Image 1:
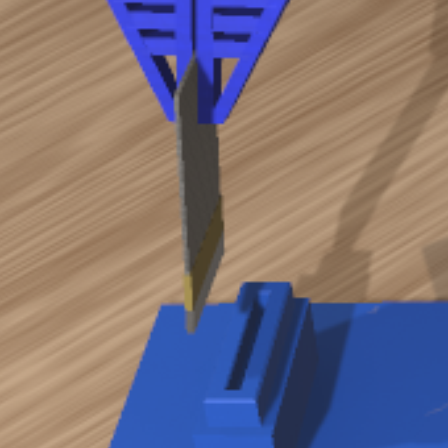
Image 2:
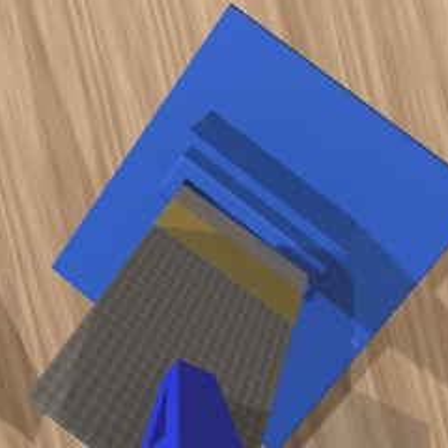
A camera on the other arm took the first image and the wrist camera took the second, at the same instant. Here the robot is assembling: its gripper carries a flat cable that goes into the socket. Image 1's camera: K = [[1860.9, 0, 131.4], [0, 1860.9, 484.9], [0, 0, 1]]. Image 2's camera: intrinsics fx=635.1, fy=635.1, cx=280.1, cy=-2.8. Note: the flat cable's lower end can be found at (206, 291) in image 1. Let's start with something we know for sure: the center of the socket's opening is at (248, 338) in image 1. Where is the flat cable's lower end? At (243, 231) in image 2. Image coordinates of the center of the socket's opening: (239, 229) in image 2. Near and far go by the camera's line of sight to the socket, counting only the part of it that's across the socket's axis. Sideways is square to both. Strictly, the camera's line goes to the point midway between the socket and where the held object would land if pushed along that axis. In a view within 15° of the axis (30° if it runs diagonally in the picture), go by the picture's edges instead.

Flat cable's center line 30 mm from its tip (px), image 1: (196, 111)
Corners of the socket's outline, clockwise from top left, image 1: (255, 292), (269, 292), (240, 388), (226, 388)
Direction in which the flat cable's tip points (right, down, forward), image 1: [0.07, 0.77, 0.63]
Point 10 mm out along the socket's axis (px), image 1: (238, 285)
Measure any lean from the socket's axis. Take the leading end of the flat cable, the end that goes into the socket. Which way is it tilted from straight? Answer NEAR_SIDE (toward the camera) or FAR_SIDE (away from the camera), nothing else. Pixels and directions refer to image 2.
NEAR_SIDE
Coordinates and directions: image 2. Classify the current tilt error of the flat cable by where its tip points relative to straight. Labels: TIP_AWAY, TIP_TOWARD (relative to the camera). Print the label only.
TIP_TOWARD
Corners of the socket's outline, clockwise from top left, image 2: (186, 179), (302, 271), (294, 281), (179, 189)
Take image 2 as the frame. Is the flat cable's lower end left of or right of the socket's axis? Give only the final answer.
Right
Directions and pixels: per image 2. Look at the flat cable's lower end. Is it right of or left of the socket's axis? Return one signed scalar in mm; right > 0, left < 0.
+0.6
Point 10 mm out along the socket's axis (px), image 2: (221, 260)
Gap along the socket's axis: 9.0 mm
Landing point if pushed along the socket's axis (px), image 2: (258, 206)
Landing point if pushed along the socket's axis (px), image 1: (215, 338)
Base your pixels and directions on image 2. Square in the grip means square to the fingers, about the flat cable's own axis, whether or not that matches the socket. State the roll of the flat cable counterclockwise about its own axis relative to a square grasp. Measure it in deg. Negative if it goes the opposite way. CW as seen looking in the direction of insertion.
0
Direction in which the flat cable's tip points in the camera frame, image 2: [0.21, -0.21, 0.95]
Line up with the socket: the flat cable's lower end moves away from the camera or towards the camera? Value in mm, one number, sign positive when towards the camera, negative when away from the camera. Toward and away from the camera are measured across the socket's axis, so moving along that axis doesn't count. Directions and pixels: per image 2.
-5.2
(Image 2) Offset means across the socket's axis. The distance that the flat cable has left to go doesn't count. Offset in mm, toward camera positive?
5.2 mm
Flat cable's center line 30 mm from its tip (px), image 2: (163, 397)
